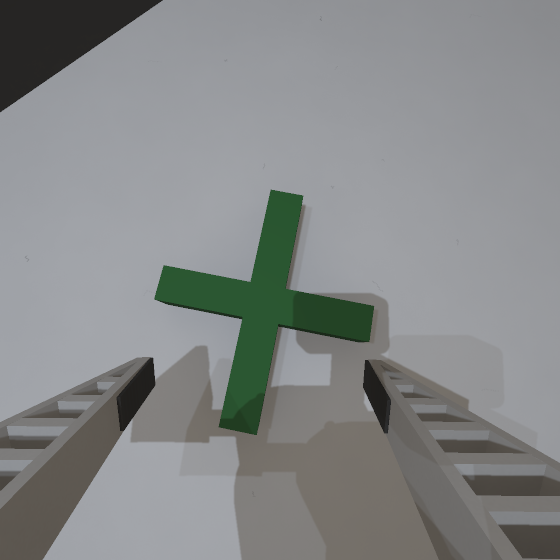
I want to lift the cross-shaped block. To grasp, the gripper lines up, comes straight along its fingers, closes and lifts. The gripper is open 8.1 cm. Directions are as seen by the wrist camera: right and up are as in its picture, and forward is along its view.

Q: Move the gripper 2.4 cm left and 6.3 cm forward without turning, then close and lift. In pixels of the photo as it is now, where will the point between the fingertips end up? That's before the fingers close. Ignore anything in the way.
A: (225, 340)

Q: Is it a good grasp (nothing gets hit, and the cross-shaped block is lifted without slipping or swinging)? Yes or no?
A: Yes

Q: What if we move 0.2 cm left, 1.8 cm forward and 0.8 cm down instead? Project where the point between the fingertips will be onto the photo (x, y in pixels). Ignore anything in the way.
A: (257, 379)

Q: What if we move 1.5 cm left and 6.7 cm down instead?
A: (221, 544)
